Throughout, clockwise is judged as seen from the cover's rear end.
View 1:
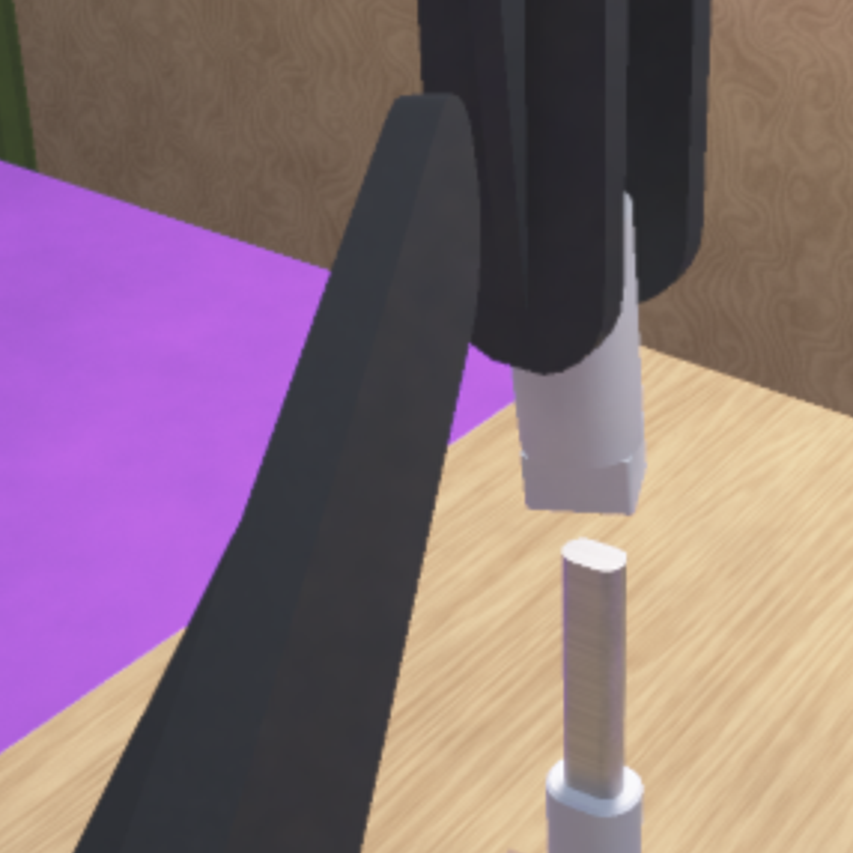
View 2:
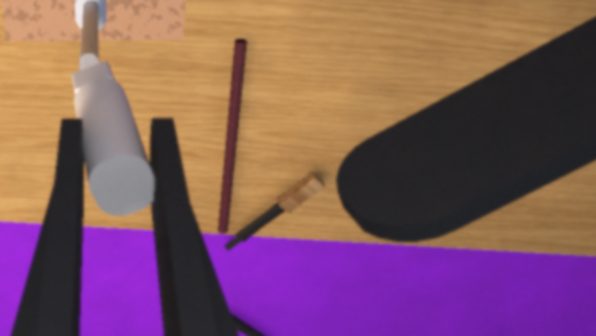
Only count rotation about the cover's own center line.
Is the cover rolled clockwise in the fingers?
No
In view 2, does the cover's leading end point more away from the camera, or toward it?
Away
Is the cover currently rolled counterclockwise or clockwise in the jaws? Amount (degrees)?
Counterclockwise, 19°
